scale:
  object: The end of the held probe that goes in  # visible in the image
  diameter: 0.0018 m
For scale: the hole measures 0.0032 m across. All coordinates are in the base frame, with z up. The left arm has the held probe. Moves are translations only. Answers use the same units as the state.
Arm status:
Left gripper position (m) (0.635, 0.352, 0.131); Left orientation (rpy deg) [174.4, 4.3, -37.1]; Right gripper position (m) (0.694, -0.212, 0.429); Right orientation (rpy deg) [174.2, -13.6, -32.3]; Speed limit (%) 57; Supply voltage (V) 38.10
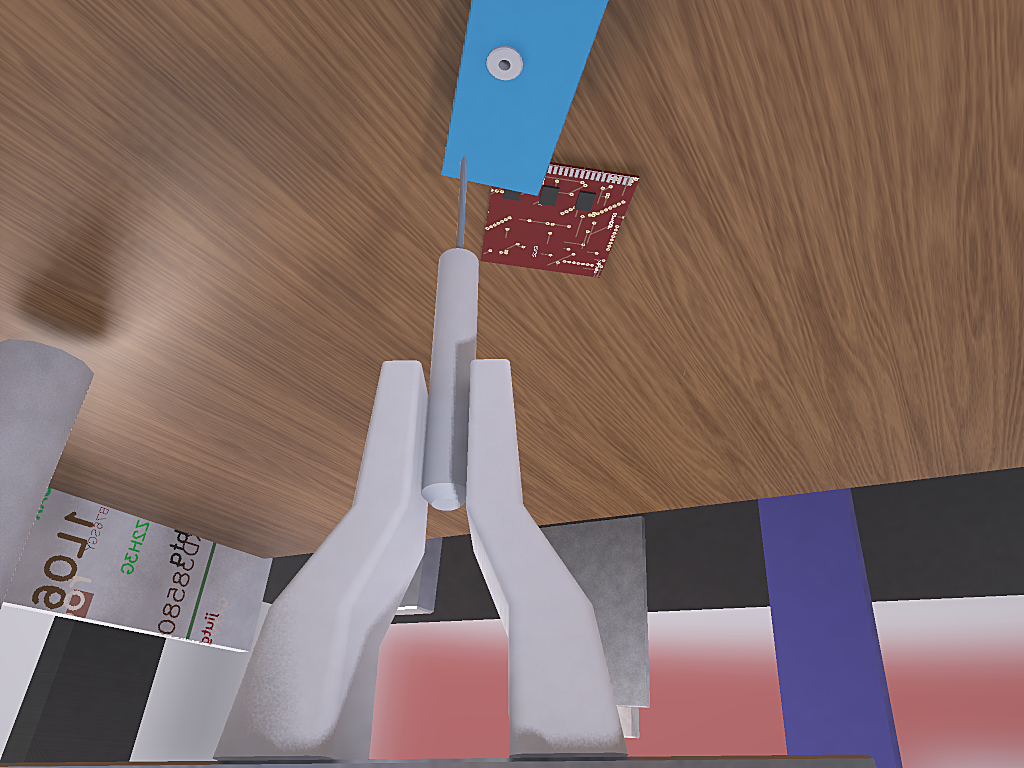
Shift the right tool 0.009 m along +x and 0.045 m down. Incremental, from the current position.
(0.009, 0.000, -0.045)

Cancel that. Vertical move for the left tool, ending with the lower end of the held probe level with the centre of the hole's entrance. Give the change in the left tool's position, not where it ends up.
(0.000, 0.000, -0.023)
